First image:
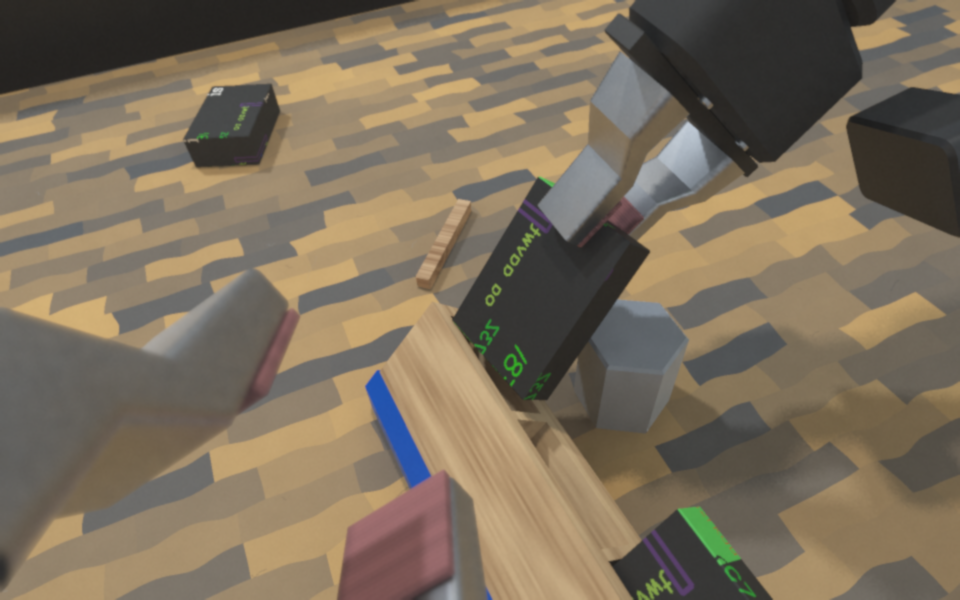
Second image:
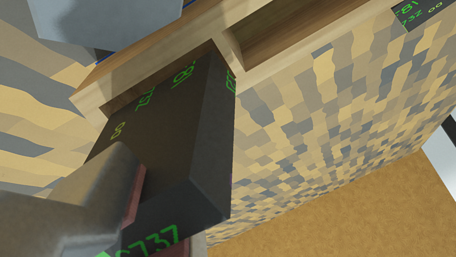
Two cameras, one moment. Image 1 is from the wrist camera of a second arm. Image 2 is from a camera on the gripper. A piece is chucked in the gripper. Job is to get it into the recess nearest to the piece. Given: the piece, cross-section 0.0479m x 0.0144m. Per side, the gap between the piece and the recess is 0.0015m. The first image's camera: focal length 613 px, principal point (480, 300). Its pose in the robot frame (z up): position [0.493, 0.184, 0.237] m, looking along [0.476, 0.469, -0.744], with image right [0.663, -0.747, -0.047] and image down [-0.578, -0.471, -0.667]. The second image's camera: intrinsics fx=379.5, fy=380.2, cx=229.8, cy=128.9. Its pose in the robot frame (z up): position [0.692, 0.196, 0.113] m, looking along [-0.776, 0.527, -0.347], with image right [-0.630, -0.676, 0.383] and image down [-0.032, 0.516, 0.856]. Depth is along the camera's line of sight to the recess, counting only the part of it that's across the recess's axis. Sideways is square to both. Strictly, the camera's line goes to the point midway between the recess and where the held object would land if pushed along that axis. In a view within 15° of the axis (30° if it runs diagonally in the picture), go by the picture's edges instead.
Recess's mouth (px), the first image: (493, 362)
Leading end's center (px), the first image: (497, 359)
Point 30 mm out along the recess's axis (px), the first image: (541, 306)
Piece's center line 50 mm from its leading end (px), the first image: (567, 250)
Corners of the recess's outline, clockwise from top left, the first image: (450, 315), (479, 322), (541, 413), (511, 410)
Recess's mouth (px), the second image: (166, 92)
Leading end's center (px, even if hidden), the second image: (171, 98)
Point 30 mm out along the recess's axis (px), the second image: (155, 130)
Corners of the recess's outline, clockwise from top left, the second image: (98, 107), (211, 37), (236, 77), (126, 141)
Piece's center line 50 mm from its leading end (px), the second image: (141, 190)
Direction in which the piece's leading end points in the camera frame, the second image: [0.03, -0.55, 0.83]
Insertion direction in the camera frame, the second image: [-0.04, -0.47, 0.88]
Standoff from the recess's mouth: 3 mm
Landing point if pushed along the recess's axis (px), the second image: (172, 94)
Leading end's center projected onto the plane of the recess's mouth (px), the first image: (492, 364)
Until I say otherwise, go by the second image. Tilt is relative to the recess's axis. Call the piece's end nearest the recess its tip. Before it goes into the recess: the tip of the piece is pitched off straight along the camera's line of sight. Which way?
Toward the lens
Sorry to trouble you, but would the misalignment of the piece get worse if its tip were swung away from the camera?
No
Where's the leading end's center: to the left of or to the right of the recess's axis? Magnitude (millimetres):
Right, 2 mm
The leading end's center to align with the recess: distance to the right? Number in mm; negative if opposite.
-2
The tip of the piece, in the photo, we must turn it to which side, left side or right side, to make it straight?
left
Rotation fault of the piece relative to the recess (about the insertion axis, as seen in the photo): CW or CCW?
CCW
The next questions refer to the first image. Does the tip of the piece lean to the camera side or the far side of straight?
It leans to the camera side, by 2°.
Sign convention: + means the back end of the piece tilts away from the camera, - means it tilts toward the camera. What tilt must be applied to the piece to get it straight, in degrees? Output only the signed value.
-2
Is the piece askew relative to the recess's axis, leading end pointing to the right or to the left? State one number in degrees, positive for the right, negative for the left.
7
